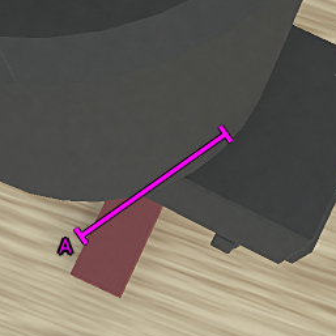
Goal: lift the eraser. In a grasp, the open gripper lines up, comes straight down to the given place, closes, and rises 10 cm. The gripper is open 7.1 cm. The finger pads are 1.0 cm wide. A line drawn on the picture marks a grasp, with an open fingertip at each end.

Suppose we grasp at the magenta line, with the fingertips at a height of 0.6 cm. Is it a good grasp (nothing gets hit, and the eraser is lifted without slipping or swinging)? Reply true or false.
false
